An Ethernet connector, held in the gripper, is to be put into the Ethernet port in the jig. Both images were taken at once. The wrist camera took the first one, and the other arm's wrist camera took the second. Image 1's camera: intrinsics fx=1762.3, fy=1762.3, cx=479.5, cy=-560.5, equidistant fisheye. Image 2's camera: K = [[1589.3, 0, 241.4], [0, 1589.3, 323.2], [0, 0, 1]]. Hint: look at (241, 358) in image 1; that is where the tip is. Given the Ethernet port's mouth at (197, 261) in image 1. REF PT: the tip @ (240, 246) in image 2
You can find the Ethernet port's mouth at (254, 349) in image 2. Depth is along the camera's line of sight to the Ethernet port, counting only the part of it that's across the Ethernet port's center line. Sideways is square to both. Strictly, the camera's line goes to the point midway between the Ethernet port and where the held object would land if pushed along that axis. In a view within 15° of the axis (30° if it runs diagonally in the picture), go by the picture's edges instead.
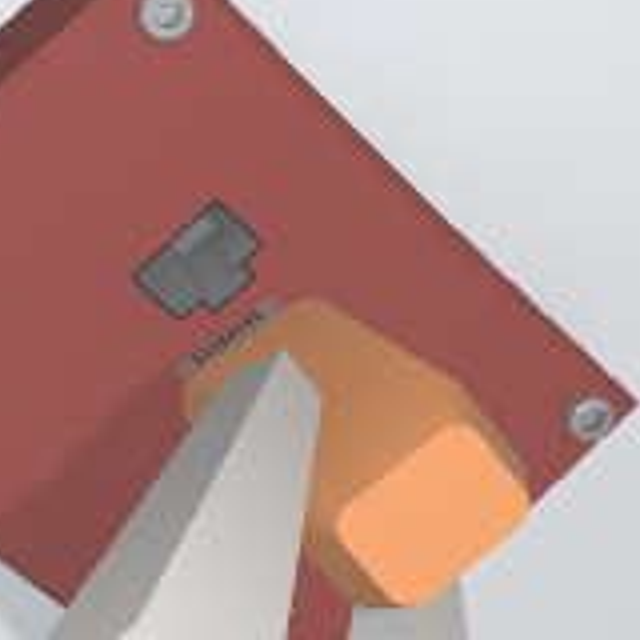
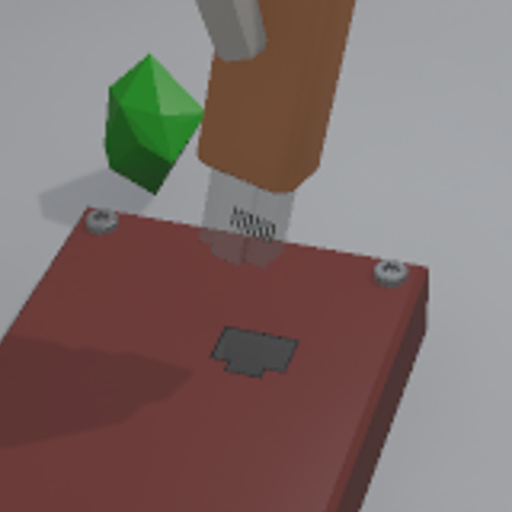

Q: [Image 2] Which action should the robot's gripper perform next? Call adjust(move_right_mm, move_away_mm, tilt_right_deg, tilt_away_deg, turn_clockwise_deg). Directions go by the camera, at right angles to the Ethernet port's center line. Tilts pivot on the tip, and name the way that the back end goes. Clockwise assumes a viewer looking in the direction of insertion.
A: adjust(1.1, -0.5, -13, -6, -10)
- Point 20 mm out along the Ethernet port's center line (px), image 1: (246, 342)
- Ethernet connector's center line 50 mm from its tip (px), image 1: (422, 507)
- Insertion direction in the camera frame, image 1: [-0.38, 0.03, 0.93]
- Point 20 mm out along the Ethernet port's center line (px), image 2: (248, 256)
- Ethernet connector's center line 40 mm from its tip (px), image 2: (287, 11)
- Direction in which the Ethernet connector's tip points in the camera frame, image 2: [-0.16, 0.80, 0.57]
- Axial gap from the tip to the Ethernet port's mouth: 21.8 mm
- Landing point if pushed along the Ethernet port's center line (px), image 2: (247, 347)
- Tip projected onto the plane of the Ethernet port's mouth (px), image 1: (188, 268)

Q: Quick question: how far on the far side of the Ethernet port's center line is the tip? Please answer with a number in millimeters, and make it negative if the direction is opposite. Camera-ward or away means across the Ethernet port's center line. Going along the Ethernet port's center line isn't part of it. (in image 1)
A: 0.3

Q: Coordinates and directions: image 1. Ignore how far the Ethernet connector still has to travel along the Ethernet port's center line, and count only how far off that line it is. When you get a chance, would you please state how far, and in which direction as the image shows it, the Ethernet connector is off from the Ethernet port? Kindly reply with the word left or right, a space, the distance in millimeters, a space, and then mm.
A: left 1.2 mm

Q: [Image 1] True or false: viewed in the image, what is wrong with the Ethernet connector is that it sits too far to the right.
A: False
